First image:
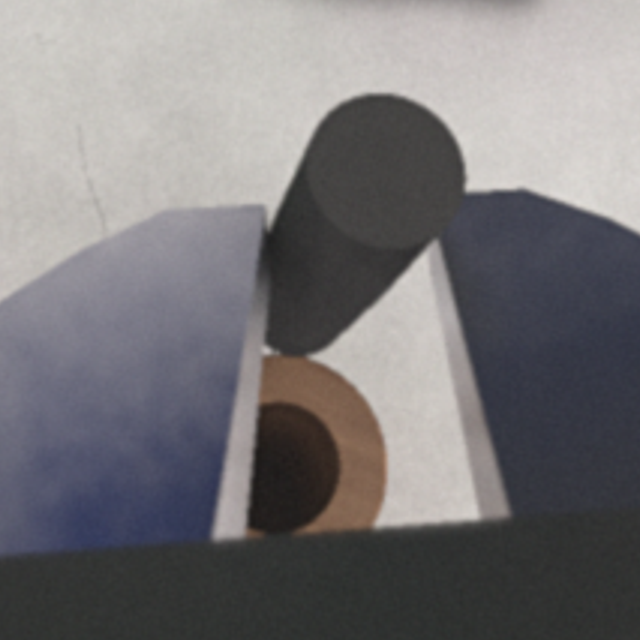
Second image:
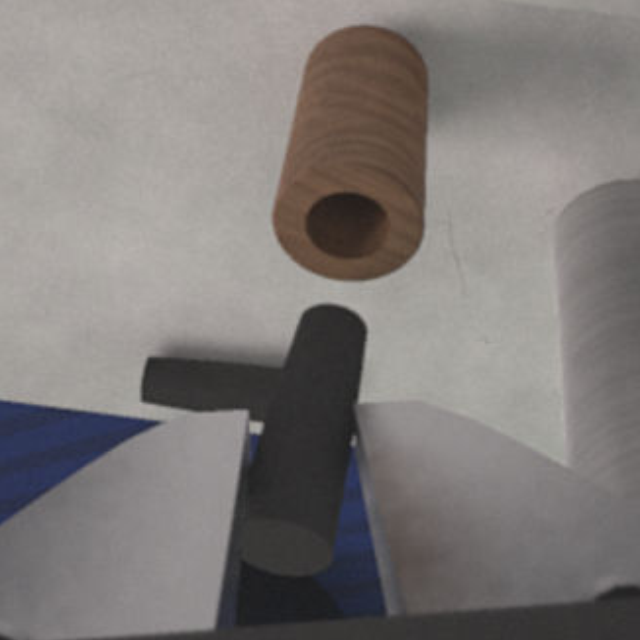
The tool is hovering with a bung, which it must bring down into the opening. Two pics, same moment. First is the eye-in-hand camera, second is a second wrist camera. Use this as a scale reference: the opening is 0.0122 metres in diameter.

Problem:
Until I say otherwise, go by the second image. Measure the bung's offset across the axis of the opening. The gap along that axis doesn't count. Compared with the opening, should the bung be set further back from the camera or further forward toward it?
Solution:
Further forward
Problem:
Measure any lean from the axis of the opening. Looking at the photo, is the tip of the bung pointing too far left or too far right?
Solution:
It's pointing too far right.
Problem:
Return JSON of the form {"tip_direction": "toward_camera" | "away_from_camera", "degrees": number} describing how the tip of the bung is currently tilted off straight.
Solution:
{"tip_direction": "toward_camera", "degrees": 4}
